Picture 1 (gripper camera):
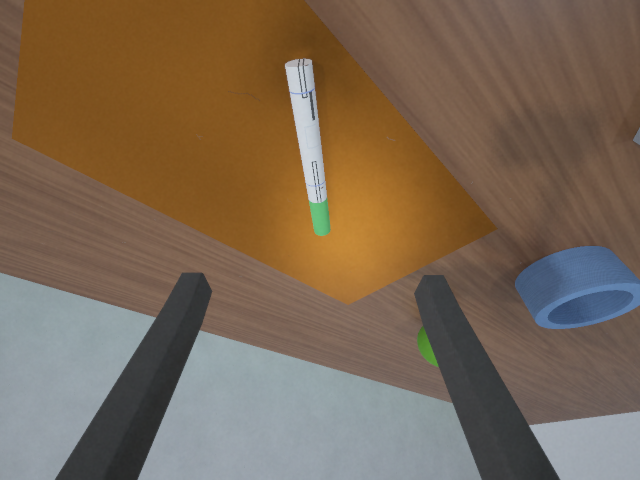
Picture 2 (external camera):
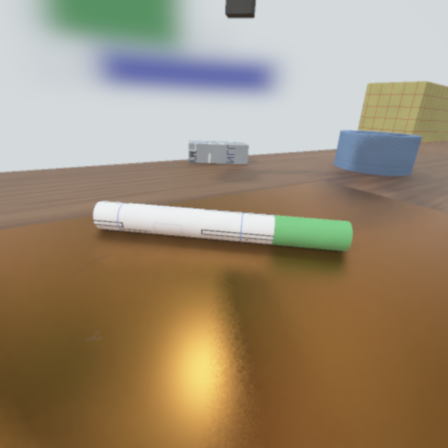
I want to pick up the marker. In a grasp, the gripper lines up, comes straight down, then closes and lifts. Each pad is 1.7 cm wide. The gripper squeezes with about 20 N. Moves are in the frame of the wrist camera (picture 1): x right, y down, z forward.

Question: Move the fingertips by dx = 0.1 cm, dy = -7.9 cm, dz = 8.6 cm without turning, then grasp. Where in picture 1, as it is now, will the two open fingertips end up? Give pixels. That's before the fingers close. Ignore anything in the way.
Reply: (254, 165) and (380, 168)

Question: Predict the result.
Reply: It's held firmly, and lifts cleanly.

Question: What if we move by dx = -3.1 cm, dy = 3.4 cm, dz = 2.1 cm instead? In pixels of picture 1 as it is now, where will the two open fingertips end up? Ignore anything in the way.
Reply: (168, 338) and (349, 339)

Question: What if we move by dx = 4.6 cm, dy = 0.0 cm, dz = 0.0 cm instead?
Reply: (306, 283) and (514, 285)

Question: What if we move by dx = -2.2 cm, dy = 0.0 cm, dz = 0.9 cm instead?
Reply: (172, 280) and (369, 282)

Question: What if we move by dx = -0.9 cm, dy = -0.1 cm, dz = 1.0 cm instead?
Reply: (198, 277) and (392, 279)

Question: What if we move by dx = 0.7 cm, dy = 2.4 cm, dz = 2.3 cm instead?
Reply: (237, 318) and (415, 320)

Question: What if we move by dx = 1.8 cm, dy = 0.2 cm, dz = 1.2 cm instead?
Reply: (251, 283) and (443, 285)

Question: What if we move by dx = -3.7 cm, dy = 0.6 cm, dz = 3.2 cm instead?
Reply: (168, 284) and (337, 286)

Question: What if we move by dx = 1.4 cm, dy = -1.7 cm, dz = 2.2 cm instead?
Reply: (250, 245) and (428, 247)
